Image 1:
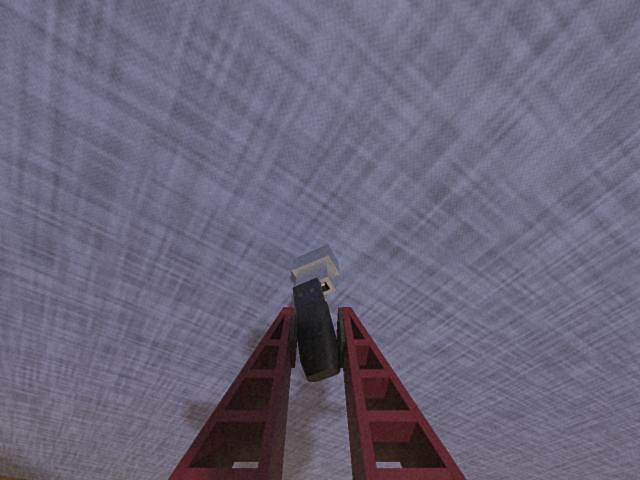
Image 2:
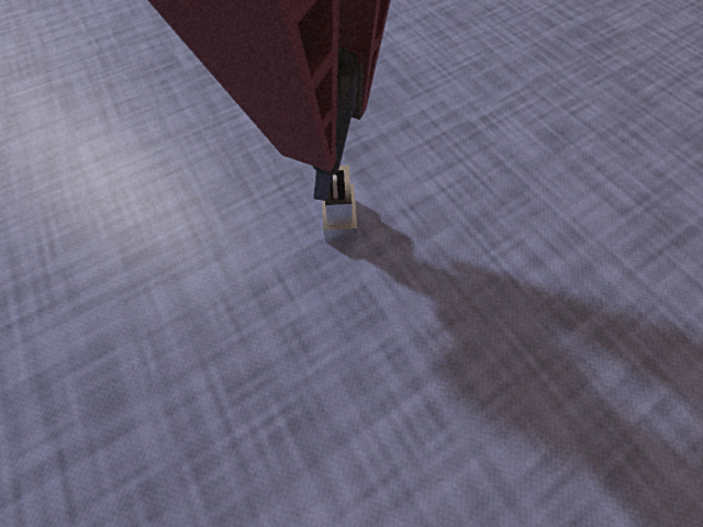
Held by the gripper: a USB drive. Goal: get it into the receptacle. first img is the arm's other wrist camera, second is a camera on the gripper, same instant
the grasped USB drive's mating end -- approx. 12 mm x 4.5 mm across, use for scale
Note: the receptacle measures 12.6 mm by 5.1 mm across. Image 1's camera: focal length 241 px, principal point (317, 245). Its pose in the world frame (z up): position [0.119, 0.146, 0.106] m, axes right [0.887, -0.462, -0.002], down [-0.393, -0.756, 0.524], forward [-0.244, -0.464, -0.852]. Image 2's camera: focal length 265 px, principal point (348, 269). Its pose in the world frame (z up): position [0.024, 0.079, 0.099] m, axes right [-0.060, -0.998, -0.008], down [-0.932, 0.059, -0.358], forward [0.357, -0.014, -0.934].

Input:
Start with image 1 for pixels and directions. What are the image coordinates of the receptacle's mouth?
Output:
(315, 290)
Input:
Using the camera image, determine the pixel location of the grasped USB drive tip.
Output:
(306, 284)
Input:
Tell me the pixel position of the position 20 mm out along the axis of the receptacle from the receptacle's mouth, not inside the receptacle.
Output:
(315, 325)
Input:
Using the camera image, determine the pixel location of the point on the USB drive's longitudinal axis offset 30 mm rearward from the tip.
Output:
(319, 351)
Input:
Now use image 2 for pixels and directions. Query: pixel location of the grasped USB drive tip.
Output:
(321, 187)
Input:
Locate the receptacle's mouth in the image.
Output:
(337, 184)
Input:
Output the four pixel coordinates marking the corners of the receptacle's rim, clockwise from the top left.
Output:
(329, 170), (343, 169), (345, 199), (330, 200)
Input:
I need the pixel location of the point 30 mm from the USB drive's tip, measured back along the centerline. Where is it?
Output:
(336, 99)
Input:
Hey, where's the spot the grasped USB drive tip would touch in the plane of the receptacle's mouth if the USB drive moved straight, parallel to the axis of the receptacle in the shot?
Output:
(321, 189)
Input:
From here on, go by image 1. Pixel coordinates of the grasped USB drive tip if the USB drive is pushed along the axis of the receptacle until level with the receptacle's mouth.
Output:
(306, 283)
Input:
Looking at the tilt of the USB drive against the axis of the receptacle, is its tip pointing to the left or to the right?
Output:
left
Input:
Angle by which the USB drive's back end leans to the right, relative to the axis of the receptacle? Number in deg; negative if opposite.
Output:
+11
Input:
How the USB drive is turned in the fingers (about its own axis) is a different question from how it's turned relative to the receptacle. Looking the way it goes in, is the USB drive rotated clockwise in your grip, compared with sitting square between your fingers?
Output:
No
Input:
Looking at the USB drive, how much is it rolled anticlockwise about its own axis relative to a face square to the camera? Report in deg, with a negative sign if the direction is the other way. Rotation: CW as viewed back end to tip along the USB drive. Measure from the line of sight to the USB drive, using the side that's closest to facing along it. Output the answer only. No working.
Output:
+17
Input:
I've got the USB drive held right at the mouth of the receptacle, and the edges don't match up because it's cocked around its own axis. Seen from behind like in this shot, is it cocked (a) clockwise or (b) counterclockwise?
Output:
a
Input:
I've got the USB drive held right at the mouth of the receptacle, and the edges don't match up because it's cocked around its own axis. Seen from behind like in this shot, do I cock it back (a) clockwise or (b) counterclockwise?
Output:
b
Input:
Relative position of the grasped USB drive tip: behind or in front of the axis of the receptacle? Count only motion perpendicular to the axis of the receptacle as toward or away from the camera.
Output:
in front
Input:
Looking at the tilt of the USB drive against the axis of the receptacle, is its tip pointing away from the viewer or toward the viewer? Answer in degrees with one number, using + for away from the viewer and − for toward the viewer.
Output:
-9
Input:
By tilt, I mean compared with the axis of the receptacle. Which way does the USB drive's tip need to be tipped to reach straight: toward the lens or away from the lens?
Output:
Away from the lens, by 9°.
